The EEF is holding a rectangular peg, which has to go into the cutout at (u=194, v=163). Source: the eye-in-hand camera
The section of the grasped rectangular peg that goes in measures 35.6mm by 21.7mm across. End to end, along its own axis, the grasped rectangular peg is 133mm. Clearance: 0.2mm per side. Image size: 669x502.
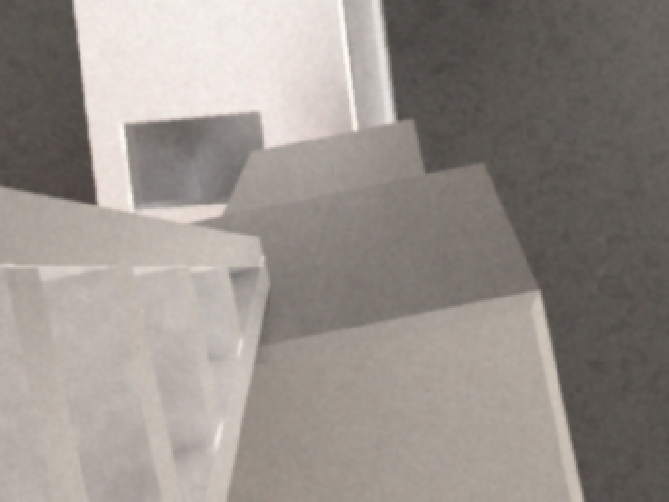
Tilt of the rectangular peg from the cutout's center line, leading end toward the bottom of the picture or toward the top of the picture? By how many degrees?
down, 1 deg
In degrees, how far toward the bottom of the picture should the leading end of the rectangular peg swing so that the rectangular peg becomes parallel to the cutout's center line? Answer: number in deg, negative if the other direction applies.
-1
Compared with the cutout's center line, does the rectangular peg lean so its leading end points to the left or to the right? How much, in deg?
left, 9 deg
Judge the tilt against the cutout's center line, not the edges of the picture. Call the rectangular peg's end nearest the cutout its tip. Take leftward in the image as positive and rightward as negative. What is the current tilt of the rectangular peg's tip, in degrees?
9°
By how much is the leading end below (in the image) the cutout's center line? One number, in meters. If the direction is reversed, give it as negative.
-0.0052
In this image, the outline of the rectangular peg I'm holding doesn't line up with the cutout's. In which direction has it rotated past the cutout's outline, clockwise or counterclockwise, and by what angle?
Counterclockwise, 5°.
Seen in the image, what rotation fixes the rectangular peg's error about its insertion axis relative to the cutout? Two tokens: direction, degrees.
clockwise 5
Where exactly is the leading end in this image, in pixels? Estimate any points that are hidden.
(342, 184)
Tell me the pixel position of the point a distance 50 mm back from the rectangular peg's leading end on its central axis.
(334, 271)
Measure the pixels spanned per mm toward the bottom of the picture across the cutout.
3.9
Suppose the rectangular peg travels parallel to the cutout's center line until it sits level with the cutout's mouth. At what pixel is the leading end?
(362, 149)
